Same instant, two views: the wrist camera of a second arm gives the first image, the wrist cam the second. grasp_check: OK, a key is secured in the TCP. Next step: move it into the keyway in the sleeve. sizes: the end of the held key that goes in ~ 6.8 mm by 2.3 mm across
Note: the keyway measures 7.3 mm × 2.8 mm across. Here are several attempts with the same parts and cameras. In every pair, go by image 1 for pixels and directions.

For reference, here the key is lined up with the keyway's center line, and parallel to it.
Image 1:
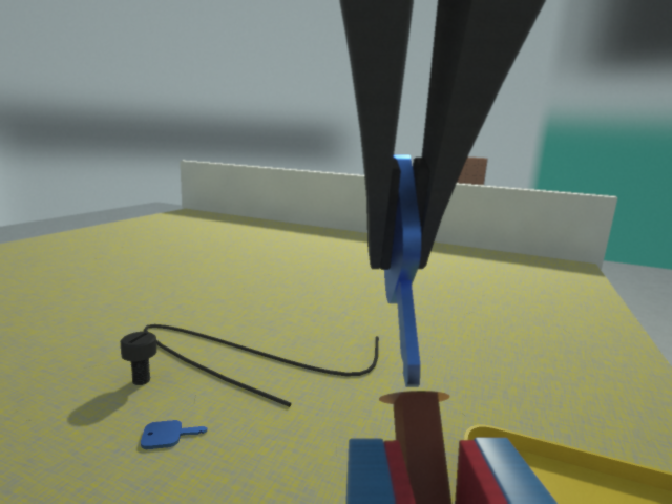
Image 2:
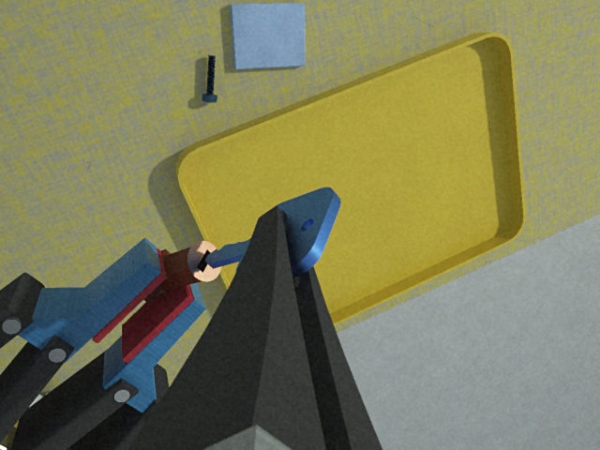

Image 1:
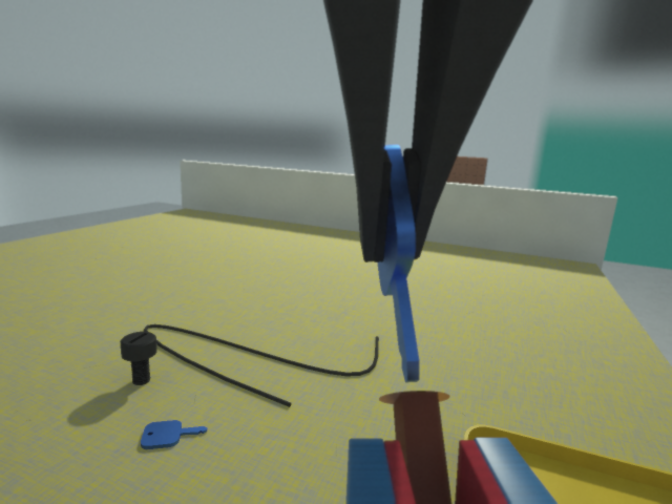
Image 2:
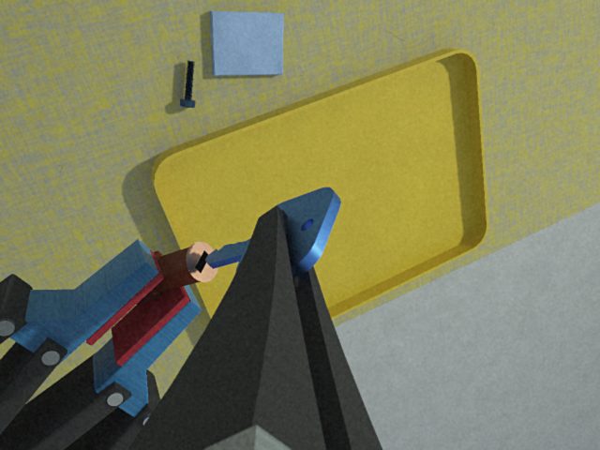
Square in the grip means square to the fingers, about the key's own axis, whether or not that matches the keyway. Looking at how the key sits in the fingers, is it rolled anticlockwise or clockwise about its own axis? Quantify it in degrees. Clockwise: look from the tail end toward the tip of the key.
0.0 deg

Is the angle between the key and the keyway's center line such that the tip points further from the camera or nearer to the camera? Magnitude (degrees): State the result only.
further, 4.4 deg

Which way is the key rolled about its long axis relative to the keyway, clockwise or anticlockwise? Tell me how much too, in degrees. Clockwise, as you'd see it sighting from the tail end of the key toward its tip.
0.0 deg
